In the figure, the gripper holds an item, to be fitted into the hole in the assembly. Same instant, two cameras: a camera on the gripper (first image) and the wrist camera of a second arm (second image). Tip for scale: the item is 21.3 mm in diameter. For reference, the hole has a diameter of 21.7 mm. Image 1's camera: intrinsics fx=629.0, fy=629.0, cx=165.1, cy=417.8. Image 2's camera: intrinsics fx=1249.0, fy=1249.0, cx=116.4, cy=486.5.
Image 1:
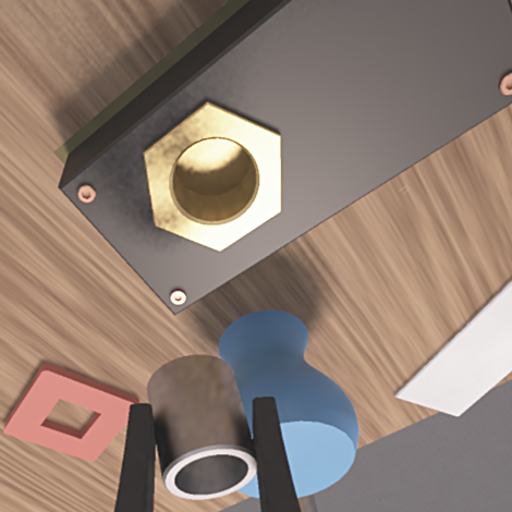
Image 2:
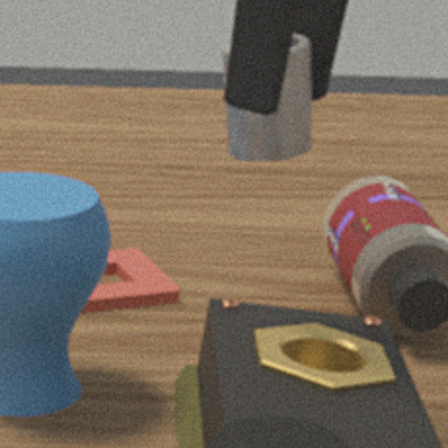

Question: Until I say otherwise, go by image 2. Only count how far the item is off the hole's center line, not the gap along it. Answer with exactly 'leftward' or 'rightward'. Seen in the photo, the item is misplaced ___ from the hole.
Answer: leftward
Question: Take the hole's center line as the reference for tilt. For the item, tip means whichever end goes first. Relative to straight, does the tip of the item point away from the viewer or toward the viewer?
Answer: away
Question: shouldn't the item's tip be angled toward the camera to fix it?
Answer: yes
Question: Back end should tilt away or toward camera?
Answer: away
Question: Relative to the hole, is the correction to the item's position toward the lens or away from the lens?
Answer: Toward the lens
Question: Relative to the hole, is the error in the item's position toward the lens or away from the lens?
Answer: Away from the lens
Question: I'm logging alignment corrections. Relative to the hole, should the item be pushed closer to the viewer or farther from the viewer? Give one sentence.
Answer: It should be pushed closer to the viewer.
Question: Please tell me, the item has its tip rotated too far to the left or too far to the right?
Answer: Too far to the right.
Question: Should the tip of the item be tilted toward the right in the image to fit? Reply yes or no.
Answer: no
